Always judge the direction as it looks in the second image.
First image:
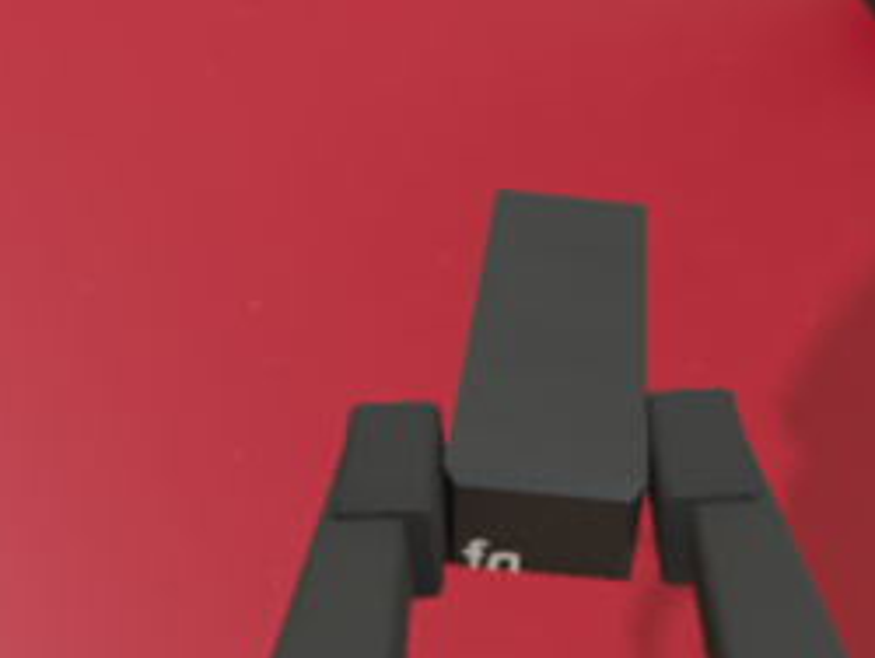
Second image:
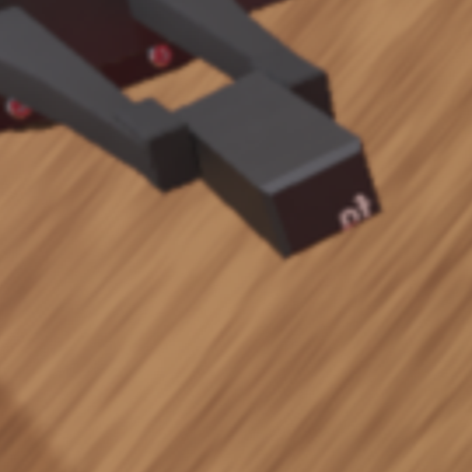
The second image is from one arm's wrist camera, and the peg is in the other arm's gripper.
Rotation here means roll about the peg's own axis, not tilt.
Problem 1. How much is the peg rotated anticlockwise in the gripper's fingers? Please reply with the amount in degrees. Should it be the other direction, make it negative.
6
